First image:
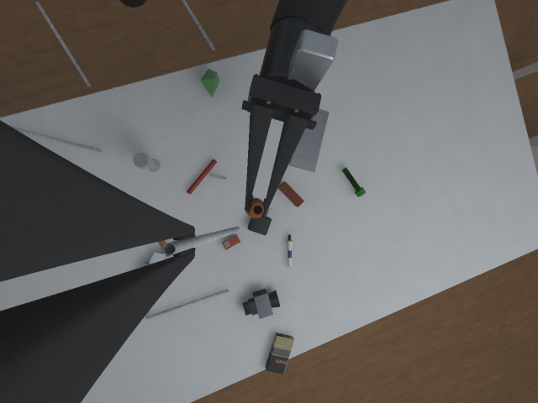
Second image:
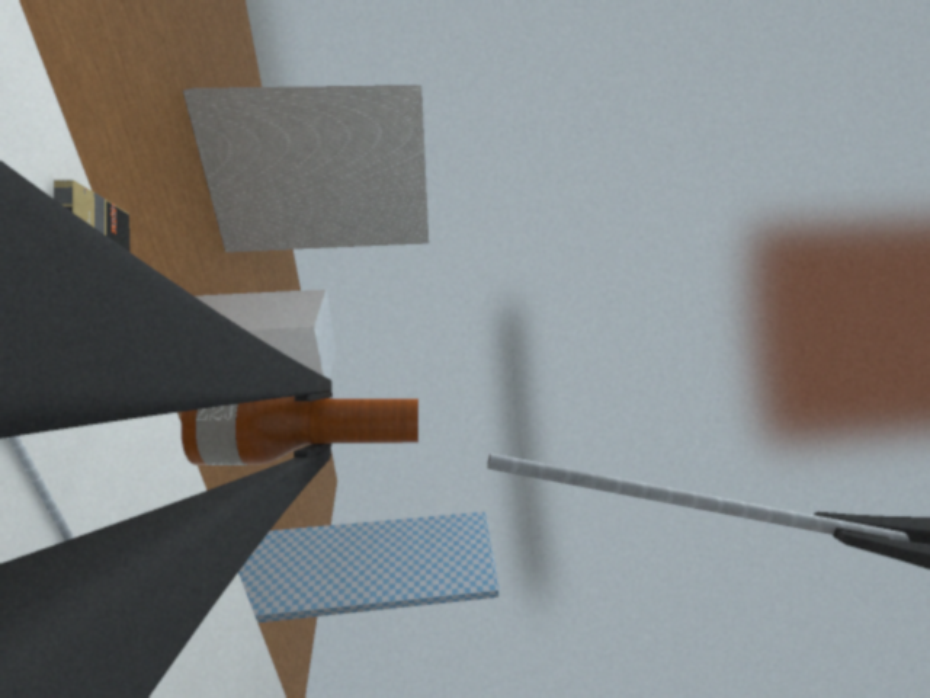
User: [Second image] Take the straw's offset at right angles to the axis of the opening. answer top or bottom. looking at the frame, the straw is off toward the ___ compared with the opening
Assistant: bottom

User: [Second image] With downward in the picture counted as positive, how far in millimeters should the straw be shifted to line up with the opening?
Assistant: -13.1 mm

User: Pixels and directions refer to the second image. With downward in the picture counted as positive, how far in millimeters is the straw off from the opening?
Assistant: +13.1 mm

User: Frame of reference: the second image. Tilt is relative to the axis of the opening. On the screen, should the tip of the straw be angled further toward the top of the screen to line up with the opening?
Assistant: No

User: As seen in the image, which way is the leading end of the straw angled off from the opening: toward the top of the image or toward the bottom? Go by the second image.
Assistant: top

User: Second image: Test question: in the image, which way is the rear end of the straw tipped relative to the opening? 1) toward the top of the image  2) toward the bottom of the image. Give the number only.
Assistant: 2

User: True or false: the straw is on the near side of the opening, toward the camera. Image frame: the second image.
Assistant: False

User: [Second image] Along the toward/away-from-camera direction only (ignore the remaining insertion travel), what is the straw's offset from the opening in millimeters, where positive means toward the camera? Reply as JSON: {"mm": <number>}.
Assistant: {"mm": -24.9}
